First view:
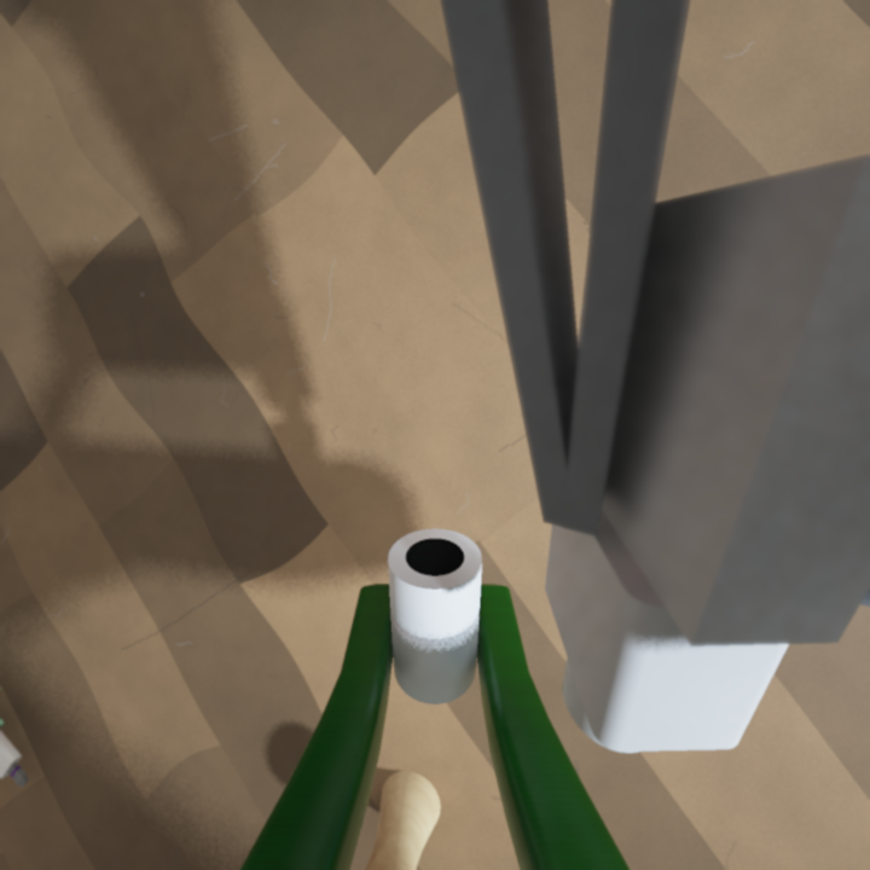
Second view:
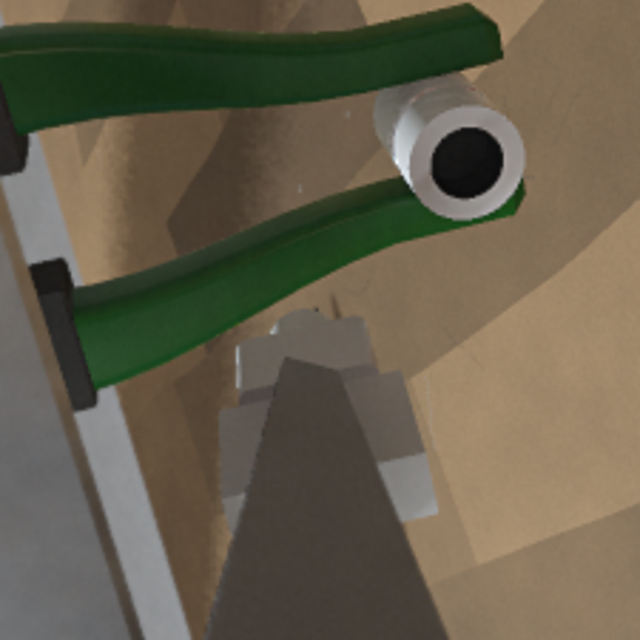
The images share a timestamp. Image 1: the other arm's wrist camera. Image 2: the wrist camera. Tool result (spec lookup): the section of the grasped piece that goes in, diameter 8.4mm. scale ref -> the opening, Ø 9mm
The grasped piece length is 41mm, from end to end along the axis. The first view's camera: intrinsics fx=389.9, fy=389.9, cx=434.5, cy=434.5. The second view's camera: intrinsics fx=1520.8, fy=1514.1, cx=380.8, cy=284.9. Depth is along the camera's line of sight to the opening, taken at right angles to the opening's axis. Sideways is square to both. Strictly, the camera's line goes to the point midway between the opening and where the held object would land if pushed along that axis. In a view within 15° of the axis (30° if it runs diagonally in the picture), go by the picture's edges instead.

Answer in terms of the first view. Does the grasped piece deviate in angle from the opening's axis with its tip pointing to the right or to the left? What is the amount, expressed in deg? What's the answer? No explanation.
right, 1.0°
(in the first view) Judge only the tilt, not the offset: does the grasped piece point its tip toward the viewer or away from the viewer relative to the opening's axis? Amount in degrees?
away, 4.7°
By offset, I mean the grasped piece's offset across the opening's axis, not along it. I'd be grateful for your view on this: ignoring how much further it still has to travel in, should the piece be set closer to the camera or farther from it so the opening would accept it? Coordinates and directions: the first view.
farther
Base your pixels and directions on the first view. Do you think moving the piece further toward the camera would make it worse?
Yes
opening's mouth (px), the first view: (434, 555)
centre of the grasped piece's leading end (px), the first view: (609, 702)
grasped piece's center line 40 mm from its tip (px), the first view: (731, 213)
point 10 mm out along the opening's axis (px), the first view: (434, 498)
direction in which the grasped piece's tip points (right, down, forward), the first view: [0.03, 0.91, 0.42]
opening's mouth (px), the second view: (467, 163)
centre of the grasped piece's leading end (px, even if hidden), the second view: (303, 339)
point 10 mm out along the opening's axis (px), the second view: (488, 190)
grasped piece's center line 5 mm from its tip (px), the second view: (306, 356)
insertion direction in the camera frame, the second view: [-0.19, -0.37, 0.91]
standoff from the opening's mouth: 2 mm
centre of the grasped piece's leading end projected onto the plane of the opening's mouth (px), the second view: (301, 333)
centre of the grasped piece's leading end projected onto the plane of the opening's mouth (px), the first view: (606, 716)
